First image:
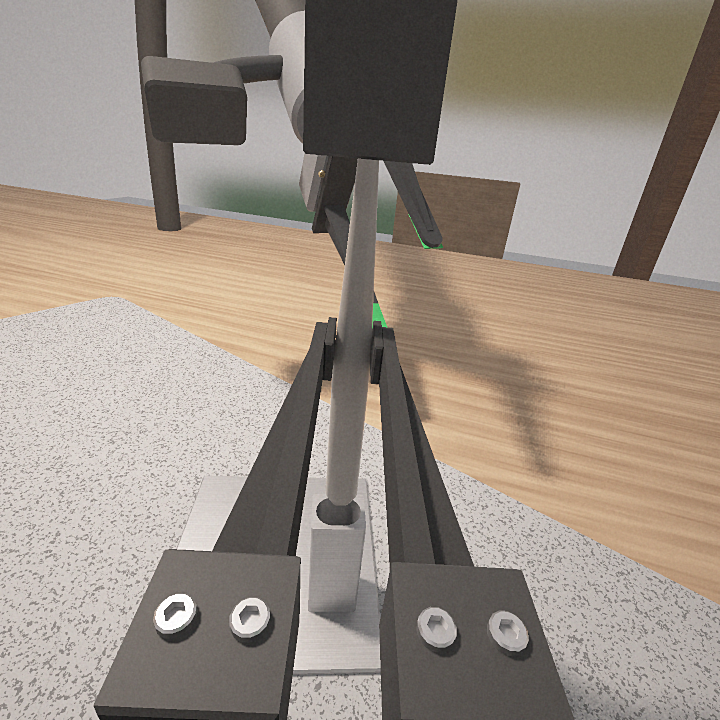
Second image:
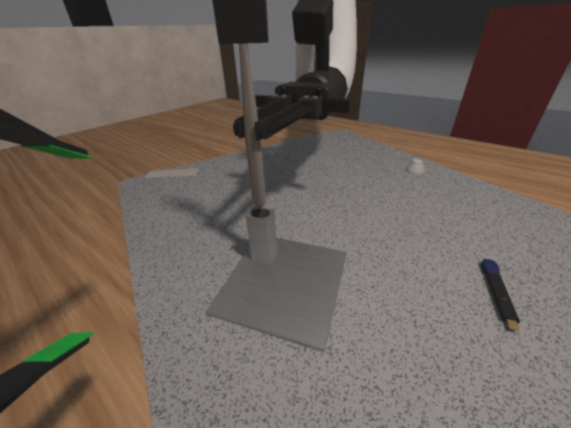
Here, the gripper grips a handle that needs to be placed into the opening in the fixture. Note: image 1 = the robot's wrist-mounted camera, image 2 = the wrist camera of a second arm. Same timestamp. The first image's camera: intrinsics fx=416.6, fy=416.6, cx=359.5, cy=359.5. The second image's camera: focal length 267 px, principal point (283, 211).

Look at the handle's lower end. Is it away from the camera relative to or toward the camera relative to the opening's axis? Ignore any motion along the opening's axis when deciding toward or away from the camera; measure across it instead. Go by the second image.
Away
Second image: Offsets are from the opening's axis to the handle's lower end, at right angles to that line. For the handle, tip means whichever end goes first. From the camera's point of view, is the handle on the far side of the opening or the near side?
The far side
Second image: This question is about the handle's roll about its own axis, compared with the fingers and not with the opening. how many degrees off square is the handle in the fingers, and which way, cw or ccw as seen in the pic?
3.5° ccw
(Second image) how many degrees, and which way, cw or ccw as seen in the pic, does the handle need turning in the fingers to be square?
3.5° cw
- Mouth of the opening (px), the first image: (338, 511)
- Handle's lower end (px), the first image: (340, 500)
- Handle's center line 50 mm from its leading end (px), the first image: (350, 378)
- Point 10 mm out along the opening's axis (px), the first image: (340, 490)
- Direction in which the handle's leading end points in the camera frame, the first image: [-0.08, 0.88, 0.46]
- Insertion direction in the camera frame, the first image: [-0.08, 0.88, 0.47]
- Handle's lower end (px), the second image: (259, 205)
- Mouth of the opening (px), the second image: (260, 213)
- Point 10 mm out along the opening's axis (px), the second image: (259, 202)
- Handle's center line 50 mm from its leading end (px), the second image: (253, 144)
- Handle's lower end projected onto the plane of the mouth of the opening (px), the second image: (260, 212)
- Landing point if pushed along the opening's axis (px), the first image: (339, 512)
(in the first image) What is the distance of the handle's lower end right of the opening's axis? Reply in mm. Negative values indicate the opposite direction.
0.4
